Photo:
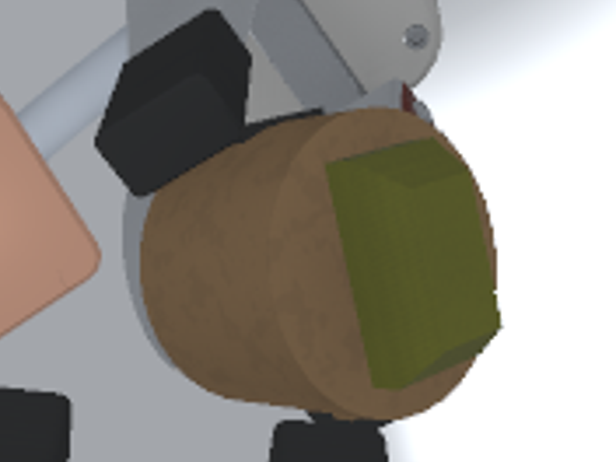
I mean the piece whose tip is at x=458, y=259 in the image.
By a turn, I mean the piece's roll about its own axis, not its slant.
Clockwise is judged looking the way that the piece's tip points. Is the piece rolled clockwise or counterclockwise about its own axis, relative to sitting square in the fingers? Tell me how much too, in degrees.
Counterclockwise, 29°
